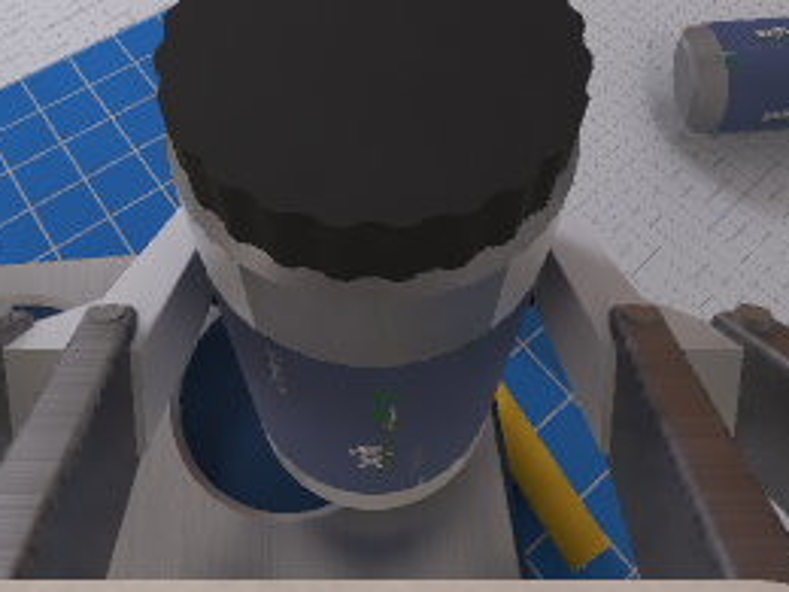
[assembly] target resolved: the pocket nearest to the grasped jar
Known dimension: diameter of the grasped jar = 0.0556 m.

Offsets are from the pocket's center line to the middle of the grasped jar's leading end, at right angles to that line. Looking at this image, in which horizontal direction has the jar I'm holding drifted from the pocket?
To the right.
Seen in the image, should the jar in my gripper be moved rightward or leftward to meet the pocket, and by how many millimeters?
Leftward, 20 mm
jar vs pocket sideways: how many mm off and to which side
20 mm, right
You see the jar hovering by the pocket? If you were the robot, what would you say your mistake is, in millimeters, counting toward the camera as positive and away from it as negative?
+4 mm
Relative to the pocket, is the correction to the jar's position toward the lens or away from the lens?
Away from the lens
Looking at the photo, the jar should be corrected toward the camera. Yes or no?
No
